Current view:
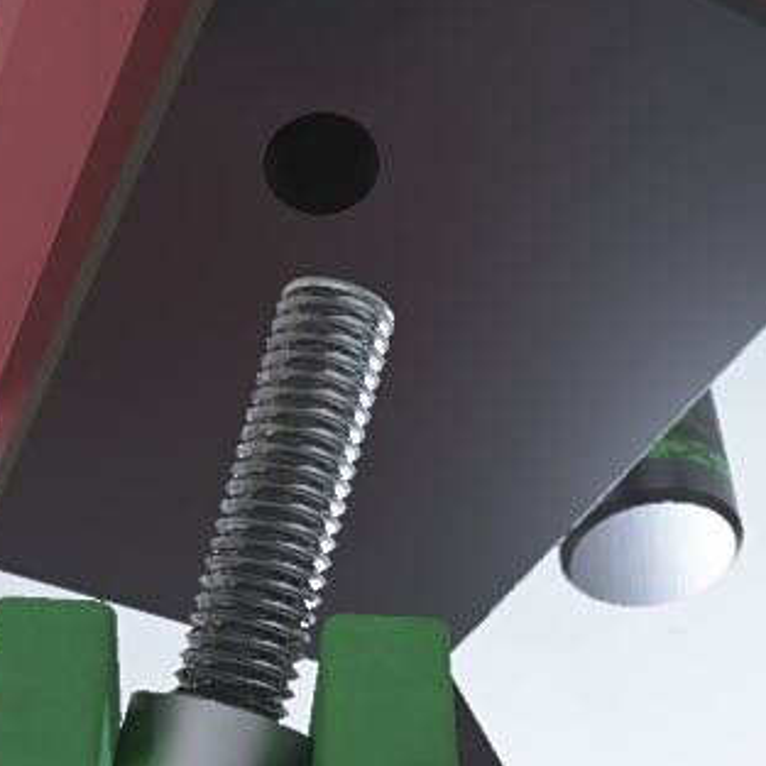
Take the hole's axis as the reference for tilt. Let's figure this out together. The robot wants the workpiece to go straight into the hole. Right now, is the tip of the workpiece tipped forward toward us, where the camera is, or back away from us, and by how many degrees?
Forward toward us, 25 degrees.

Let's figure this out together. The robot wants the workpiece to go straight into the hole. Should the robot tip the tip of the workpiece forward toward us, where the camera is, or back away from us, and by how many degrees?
Back away from us, 25 degrees.

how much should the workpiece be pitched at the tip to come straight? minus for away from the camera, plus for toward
-25°

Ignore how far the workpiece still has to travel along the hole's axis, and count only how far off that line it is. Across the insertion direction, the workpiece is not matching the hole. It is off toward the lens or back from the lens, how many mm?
Toward the lens, 2 mm.

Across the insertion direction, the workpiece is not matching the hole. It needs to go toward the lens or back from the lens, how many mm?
Back from the lens, 2 mm.

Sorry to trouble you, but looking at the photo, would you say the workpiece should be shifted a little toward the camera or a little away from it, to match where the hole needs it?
away

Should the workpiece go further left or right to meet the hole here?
left

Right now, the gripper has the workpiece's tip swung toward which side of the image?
Right

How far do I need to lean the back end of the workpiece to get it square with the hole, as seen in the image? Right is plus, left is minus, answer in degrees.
15°

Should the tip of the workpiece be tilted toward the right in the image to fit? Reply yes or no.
no
